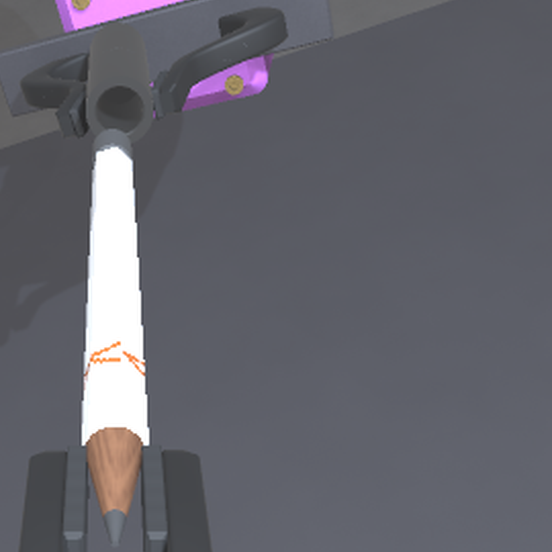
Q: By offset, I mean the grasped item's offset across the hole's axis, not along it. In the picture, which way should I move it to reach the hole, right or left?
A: right

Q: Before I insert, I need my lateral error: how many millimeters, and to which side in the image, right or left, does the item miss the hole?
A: 1.6 mm, left
